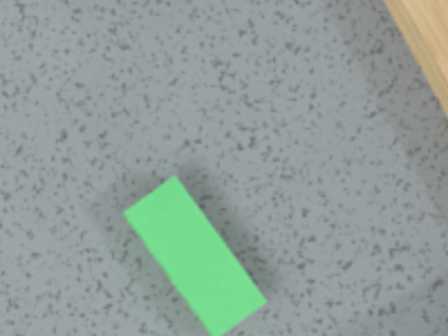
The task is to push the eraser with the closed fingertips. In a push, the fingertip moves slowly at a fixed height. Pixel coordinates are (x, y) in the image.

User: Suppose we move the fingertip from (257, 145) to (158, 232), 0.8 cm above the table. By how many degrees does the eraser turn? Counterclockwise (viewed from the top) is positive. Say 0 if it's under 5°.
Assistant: 42
